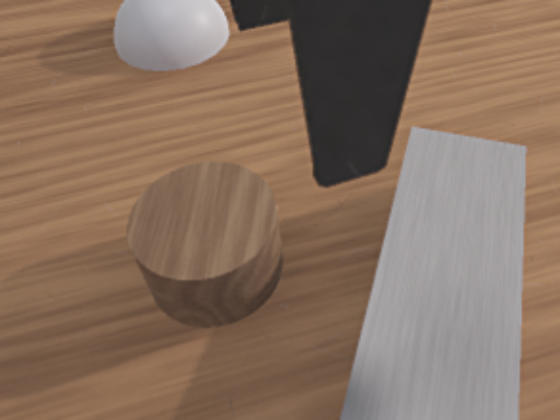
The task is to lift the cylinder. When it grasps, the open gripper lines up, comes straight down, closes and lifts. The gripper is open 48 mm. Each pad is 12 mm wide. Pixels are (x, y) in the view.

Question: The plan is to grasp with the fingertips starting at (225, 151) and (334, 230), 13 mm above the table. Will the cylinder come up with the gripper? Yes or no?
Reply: No
